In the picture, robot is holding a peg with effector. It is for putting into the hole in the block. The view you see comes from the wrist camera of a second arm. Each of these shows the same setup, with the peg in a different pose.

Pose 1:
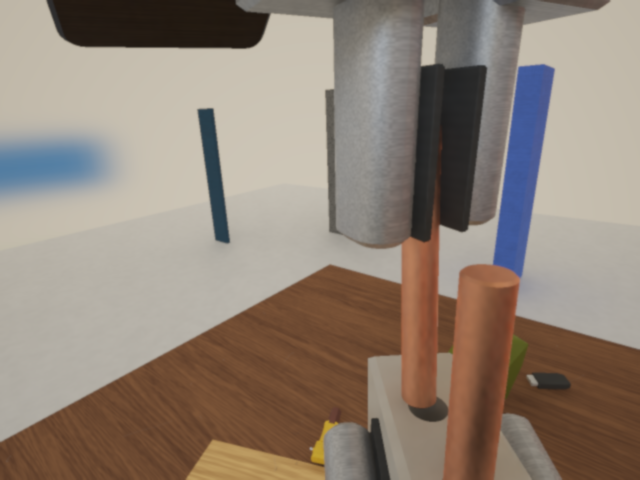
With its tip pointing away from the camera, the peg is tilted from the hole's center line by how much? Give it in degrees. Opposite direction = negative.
-4
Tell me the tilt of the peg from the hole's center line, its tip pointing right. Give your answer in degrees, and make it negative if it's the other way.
2
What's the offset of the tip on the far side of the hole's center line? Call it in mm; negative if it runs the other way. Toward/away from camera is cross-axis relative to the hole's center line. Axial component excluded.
1
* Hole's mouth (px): (428, 407)

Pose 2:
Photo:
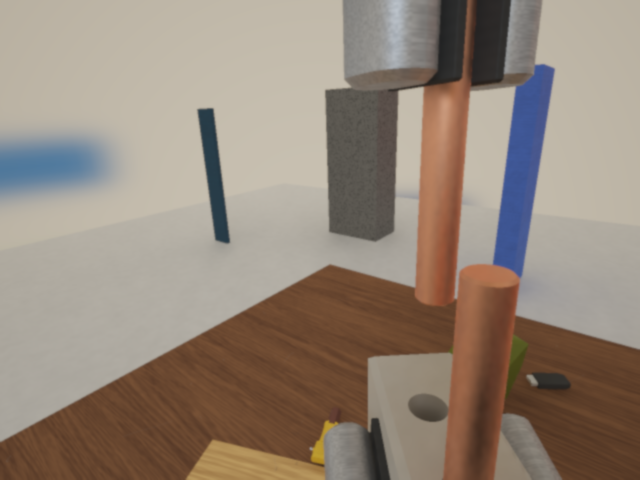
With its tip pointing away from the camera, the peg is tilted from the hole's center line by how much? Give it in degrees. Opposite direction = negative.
0
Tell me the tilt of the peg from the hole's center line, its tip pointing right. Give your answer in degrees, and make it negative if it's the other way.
0
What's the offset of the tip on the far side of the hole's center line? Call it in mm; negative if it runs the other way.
0
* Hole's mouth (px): (428, 407)

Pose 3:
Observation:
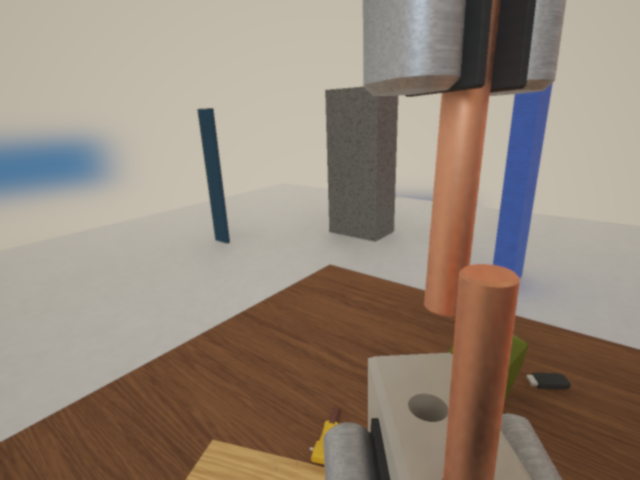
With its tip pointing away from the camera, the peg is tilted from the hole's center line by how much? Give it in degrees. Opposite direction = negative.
-2
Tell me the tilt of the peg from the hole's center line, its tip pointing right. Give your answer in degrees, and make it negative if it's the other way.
-2
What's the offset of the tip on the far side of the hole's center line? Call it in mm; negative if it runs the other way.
-1
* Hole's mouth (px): (428, 407)

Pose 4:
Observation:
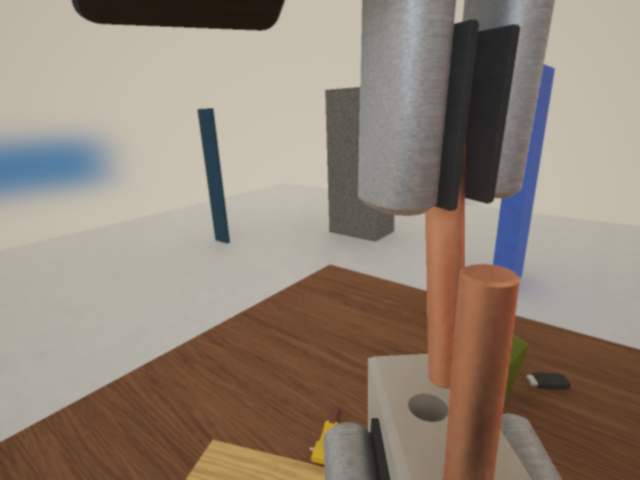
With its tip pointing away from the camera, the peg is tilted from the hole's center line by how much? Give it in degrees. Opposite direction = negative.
-5
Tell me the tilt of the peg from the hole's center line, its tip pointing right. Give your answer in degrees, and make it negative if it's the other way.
4
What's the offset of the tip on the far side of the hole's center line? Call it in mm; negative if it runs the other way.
2
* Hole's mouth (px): (428, 407)

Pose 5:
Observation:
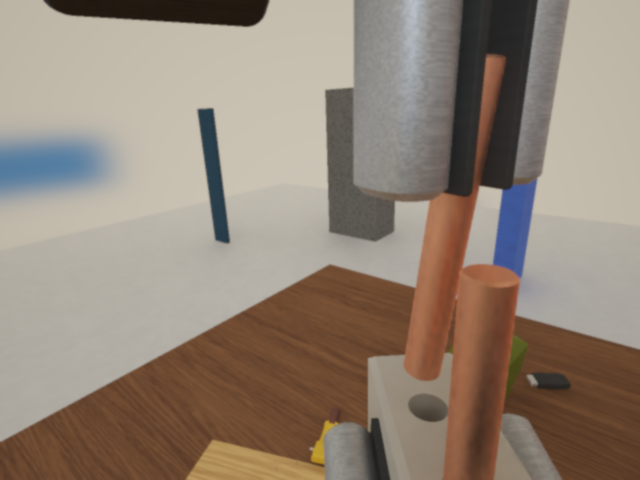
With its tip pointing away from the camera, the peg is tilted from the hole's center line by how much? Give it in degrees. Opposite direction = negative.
5
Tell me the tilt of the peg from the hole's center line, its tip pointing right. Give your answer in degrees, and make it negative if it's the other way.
-6
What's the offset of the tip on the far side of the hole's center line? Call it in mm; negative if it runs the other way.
-1
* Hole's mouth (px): (428, 407)
